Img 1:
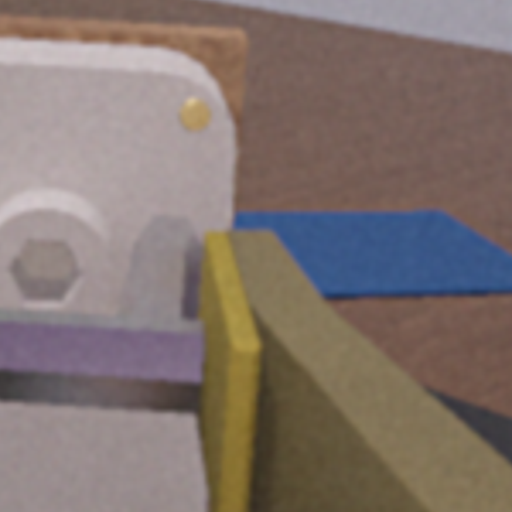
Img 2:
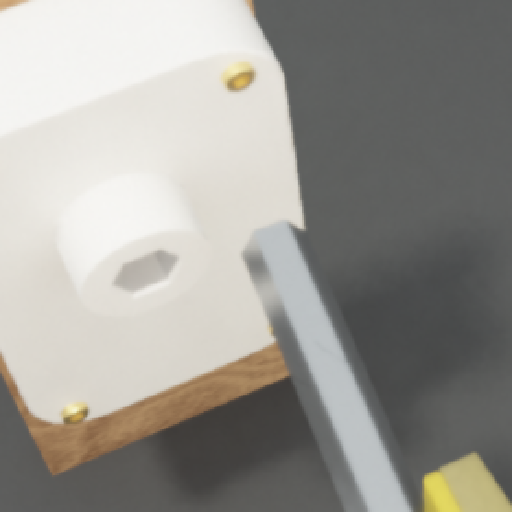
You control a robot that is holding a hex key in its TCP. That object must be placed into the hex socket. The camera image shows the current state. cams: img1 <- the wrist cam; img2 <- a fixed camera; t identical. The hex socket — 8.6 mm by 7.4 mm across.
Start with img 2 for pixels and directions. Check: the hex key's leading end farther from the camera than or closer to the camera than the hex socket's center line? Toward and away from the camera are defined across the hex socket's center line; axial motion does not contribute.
closer
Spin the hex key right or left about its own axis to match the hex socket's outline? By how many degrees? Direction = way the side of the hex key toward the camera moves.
right, 1°
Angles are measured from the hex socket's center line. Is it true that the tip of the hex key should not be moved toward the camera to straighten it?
No
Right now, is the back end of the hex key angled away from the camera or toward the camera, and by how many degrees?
Toward the camera, 6 degrees
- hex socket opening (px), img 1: x=45, y=273
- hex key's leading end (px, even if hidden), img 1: x=168, y=244
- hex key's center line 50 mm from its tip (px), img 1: x=152, y=370
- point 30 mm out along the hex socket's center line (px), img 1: x=34, y=368
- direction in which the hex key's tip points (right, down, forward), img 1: [0.05, -0.17, 0.98]
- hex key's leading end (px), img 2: x=272, y=239
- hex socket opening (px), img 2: x=147, y=274
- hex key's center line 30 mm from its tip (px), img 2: x=361, y=453
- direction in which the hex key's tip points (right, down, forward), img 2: [-0.36, -0.81, 0.46]
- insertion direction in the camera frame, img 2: [-0.43, -0.82, 0.37]
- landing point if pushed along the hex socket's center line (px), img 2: x=252, y=201
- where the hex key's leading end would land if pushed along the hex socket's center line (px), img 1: x=166, y=230
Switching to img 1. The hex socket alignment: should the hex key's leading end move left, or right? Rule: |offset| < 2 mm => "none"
left
